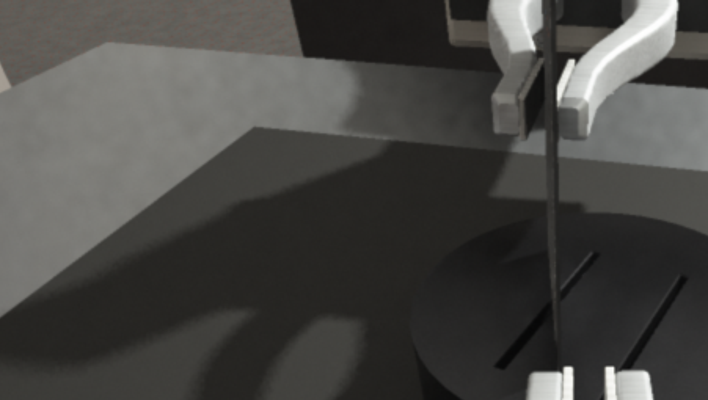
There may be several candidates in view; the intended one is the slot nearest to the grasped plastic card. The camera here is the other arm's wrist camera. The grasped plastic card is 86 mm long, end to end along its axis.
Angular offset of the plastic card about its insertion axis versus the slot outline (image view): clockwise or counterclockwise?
counterclockwise

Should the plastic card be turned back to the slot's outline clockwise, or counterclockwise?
clockwise

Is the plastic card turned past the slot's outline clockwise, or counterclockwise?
counterclockwise

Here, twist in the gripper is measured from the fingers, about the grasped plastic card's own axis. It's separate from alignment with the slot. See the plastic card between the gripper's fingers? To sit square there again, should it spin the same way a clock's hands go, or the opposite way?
It should spin the same way as a clock's hands, by 12°.
